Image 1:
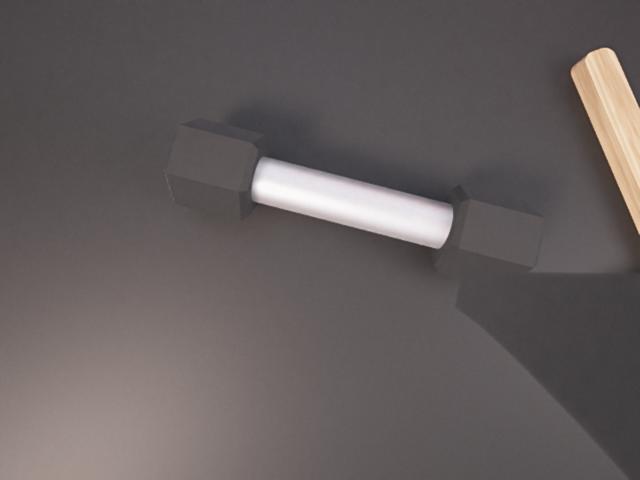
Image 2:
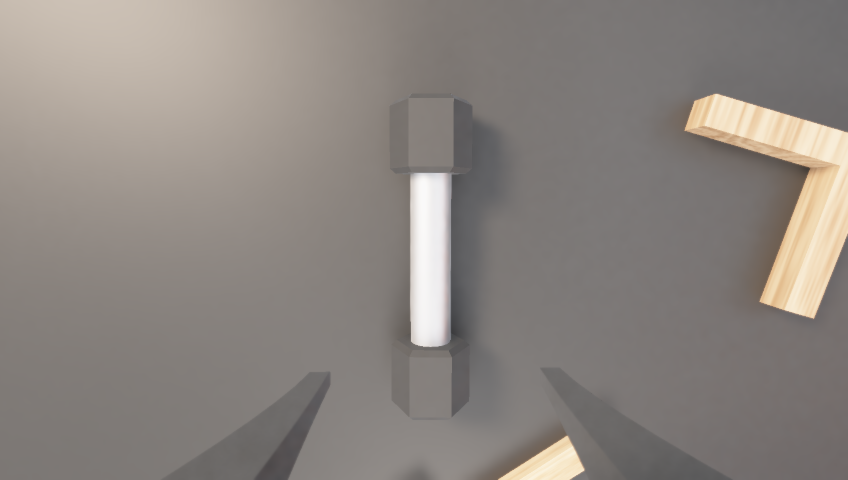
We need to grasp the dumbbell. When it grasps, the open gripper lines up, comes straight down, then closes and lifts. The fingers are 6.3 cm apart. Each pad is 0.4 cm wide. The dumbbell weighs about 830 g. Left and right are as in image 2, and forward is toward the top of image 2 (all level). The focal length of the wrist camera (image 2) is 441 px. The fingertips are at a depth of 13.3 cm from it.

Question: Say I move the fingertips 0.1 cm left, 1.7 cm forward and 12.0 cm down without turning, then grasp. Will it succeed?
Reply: No.

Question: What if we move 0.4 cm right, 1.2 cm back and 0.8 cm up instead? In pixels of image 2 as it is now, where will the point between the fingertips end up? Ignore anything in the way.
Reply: (447, 426)

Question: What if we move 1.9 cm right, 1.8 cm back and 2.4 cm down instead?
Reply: (487, 395)
